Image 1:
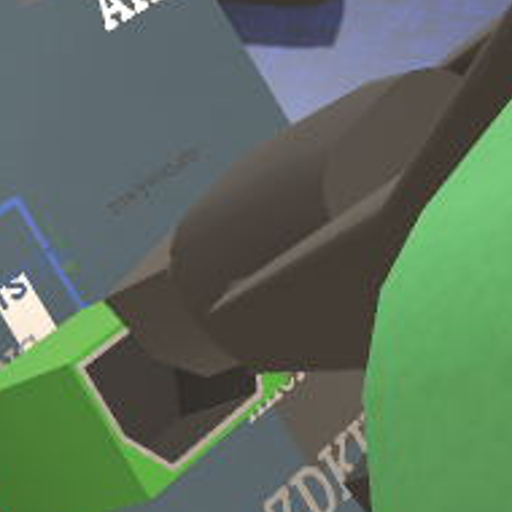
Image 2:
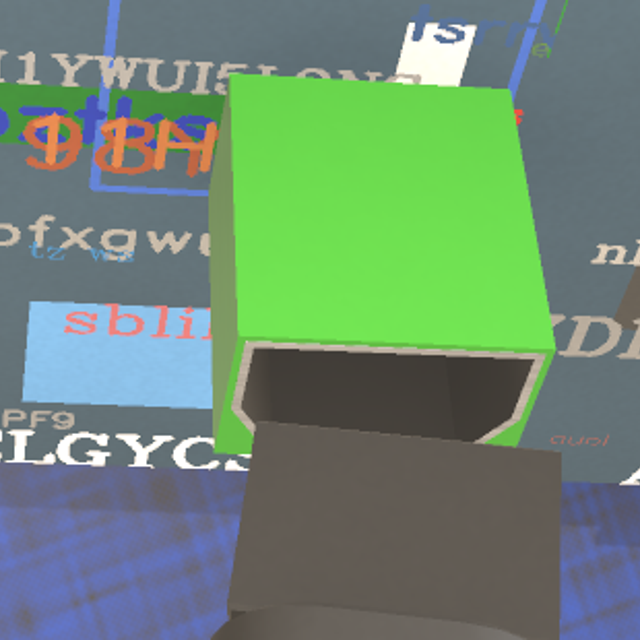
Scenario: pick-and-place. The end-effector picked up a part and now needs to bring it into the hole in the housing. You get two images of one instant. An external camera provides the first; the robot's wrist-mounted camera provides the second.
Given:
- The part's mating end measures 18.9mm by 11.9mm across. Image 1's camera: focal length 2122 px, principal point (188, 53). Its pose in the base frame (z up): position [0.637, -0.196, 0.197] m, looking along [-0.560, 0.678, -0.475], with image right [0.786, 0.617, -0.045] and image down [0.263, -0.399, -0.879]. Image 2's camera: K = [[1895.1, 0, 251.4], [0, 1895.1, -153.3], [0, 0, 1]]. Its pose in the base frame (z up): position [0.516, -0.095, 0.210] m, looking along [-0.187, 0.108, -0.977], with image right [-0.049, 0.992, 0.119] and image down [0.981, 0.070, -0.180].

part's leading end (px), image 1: (207, 283)
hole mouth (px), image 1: (182, 372)
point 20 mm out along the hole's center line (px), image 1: (314, 324)
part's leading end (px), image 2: (405, 490)
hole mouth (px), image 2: (380, 402)
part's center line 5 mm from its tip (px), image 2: (399, 559)
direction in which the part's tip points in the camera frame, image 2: [0.14, -0.60, 0.79]
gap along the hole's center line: 10.8 mm
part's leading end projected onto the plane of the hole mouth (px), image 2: (390, 344)
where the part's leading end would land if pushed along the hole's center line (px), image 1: (140, 310)

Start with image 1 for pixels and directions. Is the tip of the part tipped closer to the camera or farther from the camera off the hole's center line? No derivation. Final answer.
farther

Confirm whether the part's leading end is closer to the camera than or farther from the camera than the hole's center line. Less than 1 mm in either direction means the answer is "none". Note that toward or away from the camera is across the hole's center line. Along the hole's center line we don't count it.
closer

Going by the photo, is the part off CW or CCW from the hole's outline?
It's off 8.8° CCW.

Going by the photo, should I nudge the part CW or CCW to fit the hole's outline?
Nudge it 8.8° CW.

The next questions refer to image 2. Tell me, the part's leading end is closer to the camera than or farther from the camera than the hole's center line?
closer

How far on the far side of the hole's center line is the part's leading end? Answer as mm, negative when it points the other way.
-7.2
